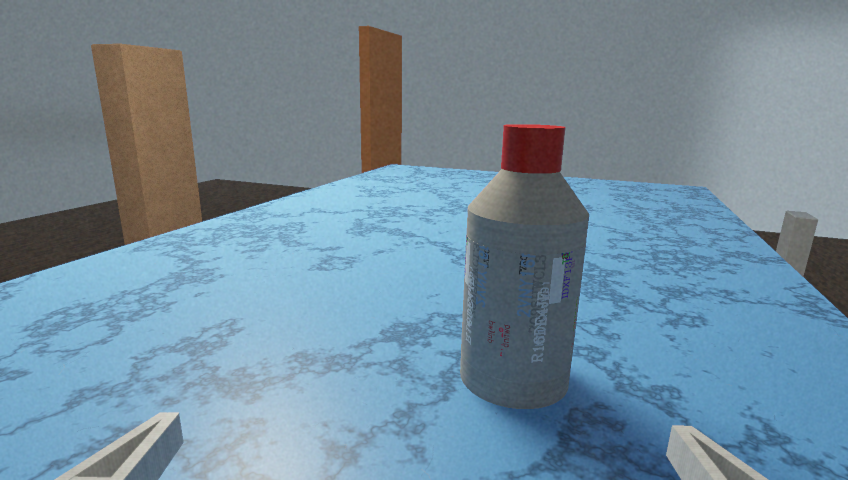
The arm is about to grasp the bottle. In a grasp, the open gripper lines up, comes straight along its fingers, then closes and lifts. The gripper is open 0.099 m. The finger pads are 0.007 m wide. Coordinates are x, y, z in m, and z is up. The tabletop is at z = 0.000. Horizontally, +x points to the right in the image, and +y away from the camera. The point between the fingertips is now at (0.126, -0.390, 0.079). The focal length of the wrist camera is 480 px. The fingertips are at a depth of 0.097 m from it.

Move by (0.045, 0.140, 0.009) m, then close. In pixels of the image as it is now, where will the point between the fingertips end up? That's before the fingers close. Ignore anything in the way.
(517, 220)

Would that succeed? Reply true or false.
true
